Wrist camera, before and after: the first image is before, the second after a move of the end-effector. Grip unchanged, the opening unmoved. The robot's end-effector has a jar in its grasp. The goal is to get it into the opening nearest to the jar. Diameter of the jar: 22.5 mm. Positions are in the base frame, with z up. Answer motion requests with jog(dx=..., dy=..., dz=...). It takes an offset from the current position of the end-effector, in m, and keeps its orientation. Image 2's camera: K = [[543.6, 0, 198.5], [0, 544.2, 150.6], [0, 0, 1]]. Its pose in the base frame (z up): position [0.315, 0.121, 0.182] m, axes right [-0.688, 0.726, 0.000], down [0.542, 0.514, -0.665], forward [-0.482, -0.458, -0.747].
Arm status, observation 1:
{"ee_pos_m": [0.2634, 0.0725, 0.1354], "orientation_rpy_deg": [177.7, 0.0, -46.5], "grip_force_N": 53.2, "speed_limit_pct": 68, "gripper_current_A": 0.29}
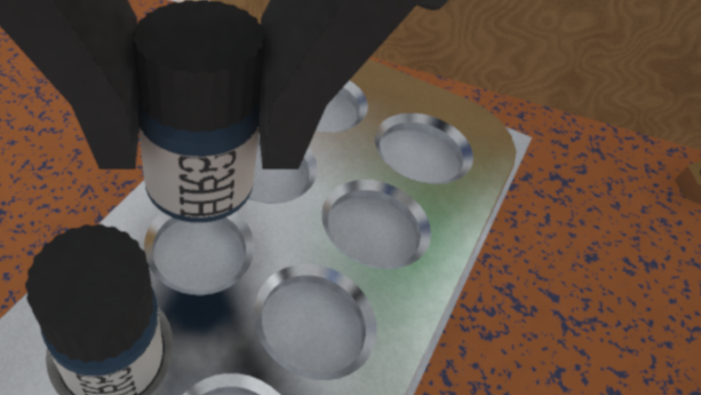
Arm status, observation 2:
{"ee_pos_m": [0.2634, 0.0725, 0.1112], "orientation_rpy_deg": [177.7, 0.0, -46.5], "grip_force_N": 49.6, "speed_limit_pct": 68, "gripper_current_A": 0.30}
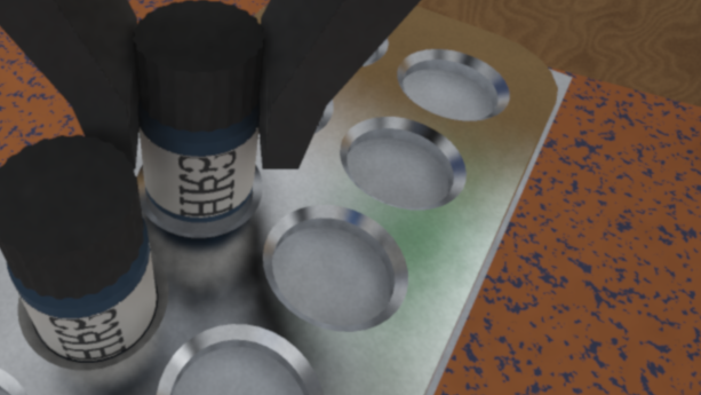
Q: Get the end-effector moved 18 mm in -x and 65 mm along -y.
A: jog(dx=-0.0180, dy=-0.0650, dz=0.0000)
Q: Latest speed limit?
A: 68%
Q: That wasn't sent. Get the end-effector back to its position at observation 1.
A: jog(dx=0.0000, dy=0.0000, dz=0.0242)
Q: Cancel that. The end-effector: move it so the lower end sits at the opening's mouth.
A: jog(dx=-0.0016, dy=-0.0014, dz=-0.0018)
